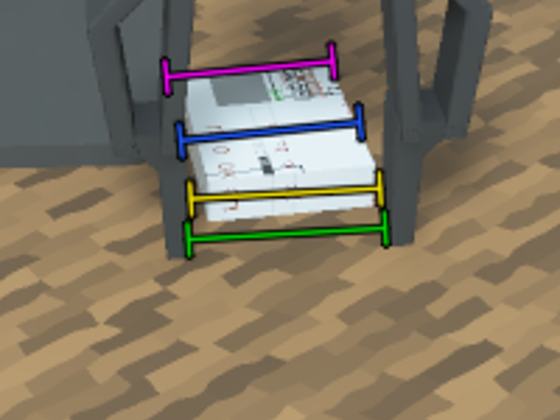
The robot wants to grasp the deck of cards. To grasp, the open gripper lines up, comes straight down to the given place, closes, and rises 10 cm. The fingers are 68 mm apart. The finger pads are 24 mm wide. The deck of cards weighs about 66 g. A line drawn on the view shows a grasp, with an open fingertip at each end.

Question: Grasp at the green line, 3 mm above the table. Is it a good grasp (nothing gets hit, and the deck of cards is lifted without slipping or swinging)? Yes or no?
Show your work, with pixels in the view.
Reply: Open fingertips: (188, 239) and (385, 228)
Way in: clear.
Between the pads: nothing. They close 3 mm to the side of it.
Answer: No
